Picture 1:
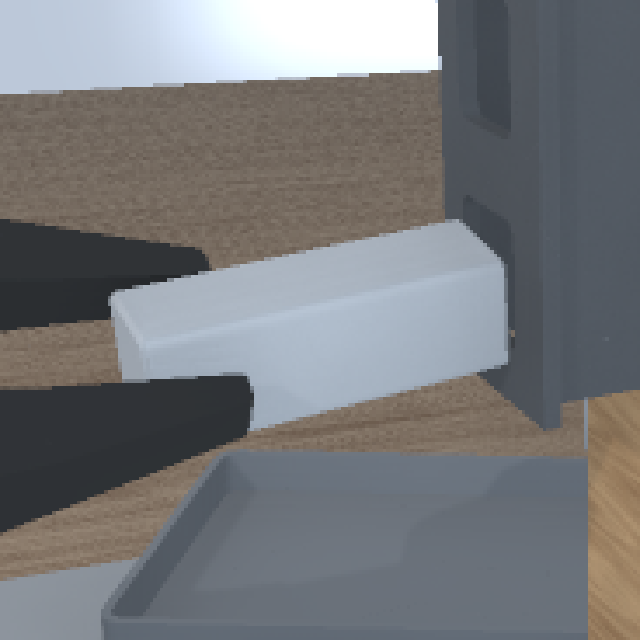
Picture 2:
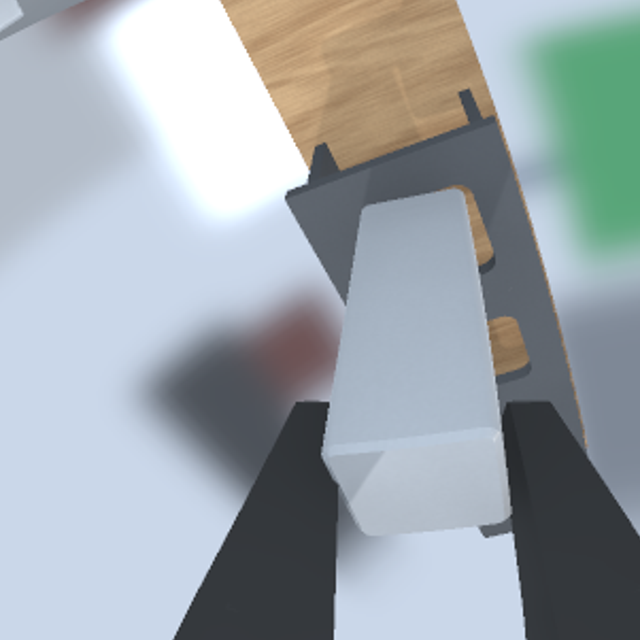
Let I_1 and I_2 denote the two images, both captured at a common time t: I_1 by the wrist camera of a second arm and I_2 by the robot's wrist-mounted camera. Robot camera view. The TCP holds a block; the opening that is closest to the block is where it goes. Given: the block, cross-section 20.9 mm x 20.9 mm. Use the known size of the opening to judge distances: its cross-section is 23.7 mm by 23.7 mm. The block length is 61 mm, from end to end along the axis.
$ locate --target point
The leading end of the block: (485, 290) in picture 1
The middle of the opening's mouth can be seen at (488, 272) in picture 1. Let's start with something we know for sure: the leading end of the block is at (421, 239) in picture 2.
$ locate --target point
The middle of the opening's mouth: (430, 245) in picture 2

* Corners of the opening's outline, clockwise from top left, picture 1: (461, 191), (513, 224), (515, 355), (465, 315)
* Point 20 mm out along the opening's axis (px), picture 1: (378, 287)
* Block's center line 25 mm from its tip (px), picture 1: (348, 322)
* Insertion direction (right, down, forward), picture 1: [0.86, -0.14, 0.49]
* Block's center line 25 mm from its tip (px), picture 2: (422, 315)
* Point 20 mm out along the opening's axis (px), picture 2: (438, 308)
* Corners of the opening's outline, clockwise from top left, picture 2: (356, 218), (467, 180), (499, 269), (398, 301)
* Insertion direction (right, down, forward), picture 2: [0.05, -0.52, 0.85]
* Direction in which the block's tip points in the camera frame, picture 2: [0.10, -0.47, 0.88]
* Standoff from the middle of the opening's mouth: 0.0011 m
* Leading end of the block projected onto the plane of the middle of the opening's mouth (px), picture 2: (420, 236)
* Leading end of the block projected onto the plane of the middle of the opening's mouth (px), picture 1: (491, 289)
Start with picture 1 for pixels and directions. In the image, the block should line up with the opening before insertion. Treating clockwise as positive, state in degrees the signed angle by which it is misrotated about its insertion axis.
+8°
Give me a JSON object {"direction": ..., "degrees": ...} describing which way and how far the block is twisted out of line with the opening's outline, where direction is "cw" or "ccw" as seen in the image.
{"direction": "cw", "degrees": 8}
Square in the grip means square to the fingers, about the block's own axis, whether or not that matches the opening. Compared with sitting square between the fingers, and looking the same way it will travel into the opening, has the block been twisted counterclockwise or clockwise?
counterclockwise
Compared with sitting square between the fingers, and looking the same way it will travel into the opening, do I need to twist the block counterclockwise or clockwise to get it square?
clockwise
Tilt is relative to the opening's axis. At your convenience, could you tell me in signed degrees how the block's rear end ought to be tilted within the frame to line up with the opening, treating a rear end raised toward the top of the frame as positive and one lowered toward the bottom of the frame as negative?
+5°
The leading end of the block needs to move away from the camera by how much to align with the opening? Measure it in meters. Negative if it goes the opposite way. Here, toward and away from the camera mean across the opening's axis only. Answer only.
0.0002
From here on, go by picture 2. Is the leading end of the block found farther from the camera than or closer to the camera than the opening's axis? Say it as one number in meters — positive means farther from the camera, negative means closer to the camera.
-0.0025
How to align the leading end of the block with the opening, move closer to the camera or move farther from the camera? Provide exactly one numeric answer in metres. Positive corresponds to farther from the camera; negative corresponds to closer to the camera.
0.0025
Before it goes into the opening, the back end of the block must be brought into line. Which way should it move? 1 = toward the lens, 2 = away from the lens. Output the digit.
2
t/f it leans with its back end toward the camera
true
